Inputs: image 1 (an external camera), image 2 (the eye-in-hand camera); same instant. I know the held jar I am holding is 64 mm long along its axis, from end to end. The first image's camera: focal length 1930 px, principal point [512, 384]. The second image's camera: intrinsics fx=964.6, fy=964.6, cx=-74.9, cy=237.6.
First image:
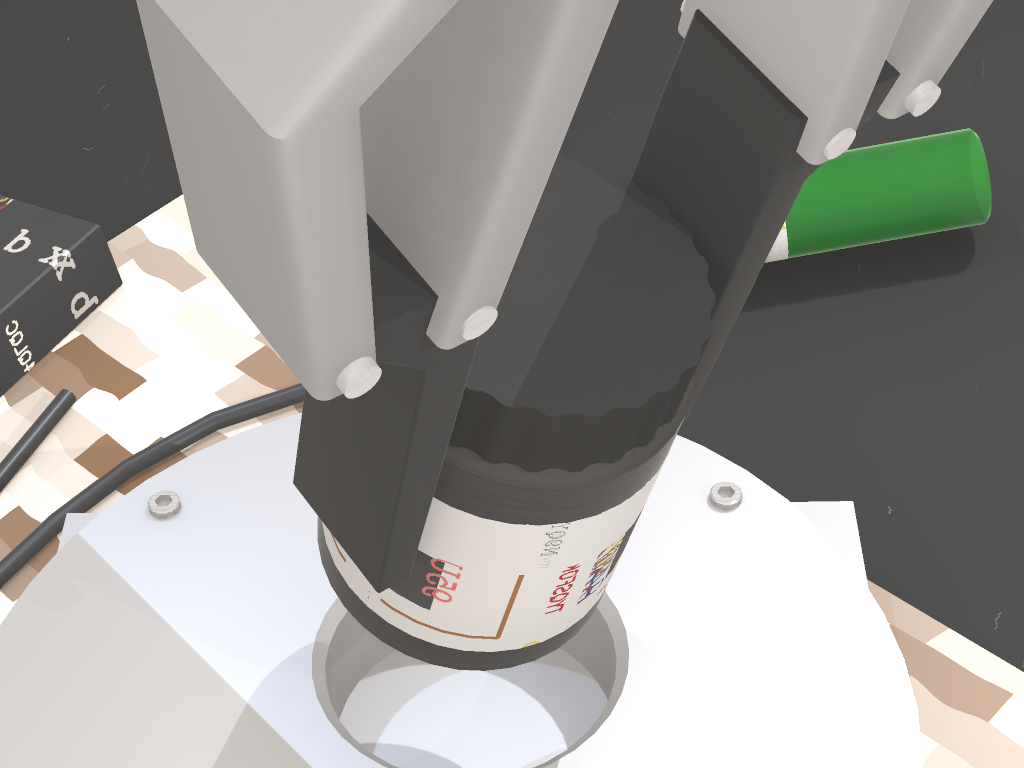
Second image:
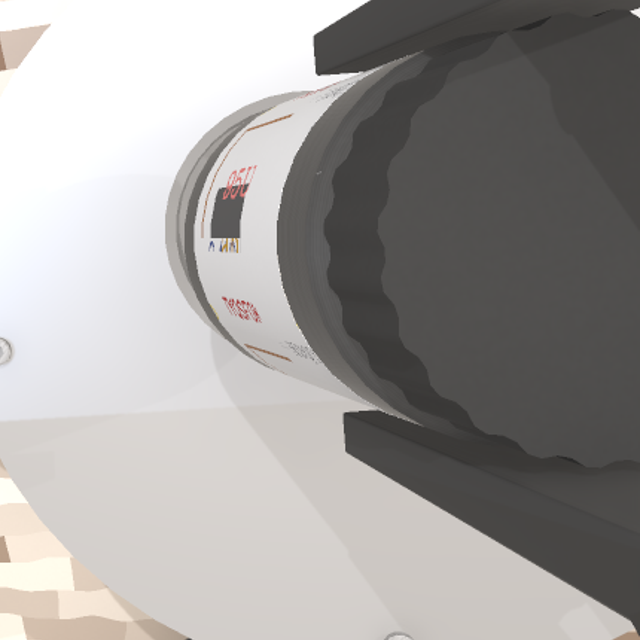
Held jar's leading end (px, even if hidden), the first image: [463, 544]
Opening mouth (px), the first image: [470, 652]
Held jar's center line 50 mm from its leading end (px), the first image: [528, 345]
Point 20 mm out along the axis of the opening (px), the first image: [464, 567]
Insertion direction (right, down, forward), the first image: [0.03, 0.74, 0.67]
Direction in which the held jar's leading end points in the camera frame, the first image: [-0.19, 0.58, 0.79]
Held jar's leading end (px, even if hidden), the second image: [320, 238]
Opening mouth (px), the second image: [305, 229]
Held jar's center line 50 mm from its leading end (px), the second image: [512, 238]
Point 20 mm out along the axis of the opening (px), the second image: [316, 235]
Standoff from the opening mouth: 25.1 mm
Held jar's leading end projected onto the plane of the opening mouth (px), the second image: [306, 229]
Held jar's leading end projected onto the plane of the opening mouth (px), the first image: [470, 653]

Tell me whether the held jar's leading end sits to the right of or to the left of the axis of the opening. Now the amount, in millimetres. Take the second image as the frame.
0.0 mm

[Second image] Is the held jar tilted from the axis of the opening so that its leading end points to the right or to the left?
Left

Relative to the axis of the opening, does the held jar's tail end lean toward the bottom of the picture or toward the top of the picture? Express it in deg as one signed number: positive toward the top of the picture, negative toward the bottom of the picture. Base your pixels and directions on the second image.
3.9
